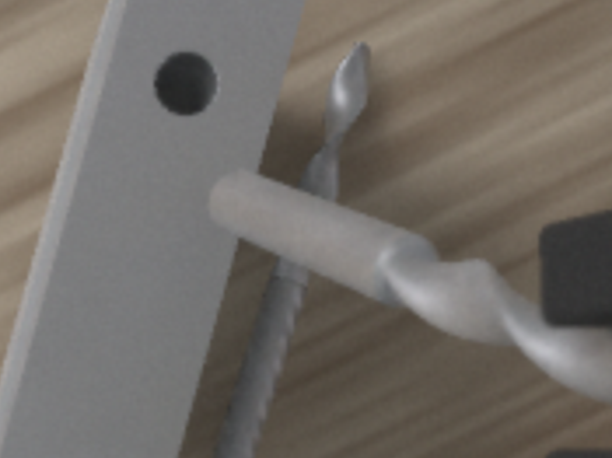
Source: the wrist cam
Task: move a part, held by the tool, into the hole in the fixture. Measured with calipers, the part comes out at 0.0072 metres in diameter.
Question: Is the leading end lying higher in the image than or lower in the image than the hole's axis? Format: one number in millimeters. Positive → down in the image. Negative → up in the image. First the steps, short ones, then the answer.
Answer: Leading end at (234, 200), hole at (186, 83)
Gap along the axis ≈ 25.0 mm
Pushed straight in, it lands at (198, 230)
Its miss has a component of 146.8 px down in the image
Scale that way ≈ 7.56 px/mm
Offset = 146.8 / 7.56 = 19.4 mm
Answer: +19.4
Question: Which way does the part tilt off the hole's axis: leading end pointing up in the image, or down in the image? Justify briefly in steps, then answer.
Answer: Leading end at (234, 200)
50 mm back along its center line: (505, 312)
If it were straight, that would be at (345, 104)
The difference has a component of 198.9 px down in the image
At about 11.77 px/mm, that's 198.9 / 11.77 = 16.9 mm
Its upper end leans asin(16.9 / 50) = 20° that way, so its leading end points up in the image
Answer: up
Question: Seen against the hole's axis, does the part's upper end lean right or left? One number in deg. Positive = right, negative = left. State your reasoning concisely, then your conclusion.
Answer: Leading end at (234, 200)
50 mm back along its center line: (505, 312)
If it were straight, that would be at (345, 104)
The difference has a component of 178.9 px right
At about 11.84 px/mm, that's 178.9 / 11.84 = 15.1 mm
Its upper end leans asin(15.1 / 50) = 18° that way, so its leading end points left
Answer: +18
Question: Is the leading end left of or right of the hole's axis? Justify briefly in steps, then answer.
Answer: Leading end at (234, 200), hole at (186, 83)
Gap along the axis ≈ 25.0 mm
Pushed straight in, it lands at (198, 230)
Its miss has a component of 12.4 px right
Scale that way ≈ 7.59 px/mm
Offset = 12.4 / 7.59 = 1.6 mm
Answer: right
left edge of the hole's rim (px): (154, 83)
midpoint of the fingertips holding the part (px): (611, 388)
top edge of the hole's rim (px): (186, 51)
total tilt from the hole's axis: 27°
